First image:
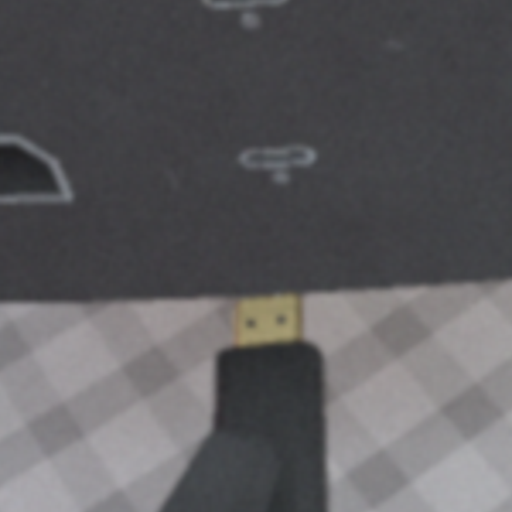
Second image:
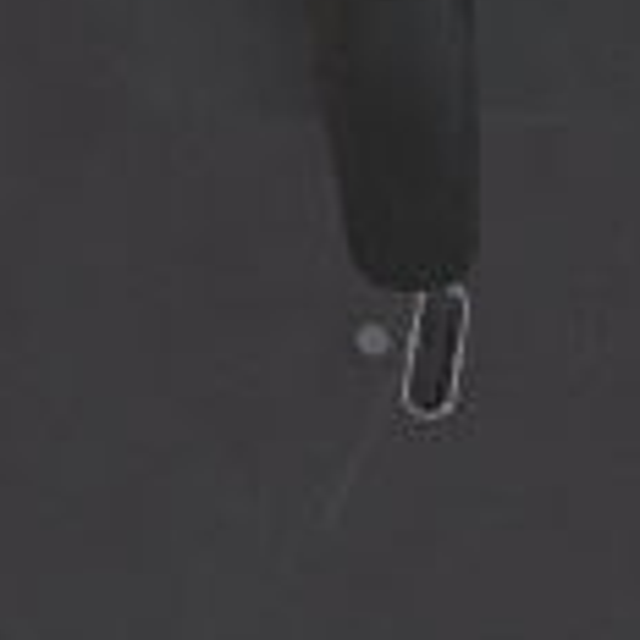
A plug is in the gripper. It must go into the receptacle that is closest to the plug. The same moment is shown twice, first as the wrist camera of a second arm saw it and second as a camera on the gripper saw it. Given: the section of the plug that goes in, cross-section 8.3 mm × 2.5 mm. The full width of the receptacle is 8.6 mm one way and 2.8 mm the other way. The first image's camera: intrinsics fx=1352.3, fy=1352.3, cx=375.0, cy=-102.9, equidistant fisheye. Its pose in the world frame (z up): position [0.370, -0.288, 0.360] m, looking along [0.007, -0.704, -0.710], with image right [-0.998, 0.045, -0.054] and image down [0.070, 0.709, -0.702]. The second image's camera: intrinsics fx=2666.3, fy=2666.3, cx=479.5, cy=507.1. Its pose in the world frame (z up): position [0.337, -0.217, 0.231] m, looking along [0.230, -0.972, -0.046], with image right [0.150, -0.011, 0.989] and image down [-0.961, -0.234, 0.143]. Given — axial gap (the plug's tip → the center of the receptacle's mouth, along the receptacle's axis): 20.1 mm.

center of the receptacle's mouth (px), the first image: [277, 157]
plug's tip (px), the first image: [269, 301]
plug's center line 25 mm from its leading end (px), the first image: [270, 500]
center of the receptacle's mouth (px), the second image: [436, 350]
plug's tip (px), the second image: [418, 228]
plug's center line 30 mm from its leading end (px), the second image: [397, 13]
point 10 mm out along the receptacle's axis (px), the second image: [431, 302]
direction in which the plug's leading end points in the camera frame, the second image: [0.01, 0.23, 0.97]
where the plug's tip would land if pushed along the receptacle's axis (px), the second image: [428, 332]
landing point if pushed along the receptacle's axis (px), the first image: [269, 160]
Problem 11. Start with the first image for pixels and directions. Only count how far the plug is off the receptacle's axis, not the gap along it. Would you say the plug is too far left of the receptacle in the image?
Yes
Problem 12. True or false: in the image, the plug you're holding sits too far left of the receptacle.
True
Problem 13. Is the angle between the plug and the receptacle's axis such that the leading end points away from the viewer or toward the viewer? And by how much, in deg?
0 deg
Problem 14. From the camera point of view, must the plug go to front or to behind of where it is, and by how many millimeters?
To front, 0.8 mm
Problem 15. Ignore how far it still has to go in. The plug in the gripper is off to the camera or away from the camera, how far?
Away from the camera, 0.8 mm.
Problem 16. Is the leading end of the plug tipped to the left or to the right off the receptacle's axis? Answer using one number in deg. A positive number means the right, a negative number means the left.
0
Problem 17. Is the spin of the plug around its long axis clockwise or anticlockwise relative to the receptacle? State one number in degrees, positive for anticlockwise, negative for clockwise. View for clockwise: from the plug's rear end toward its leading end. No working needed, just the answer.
9
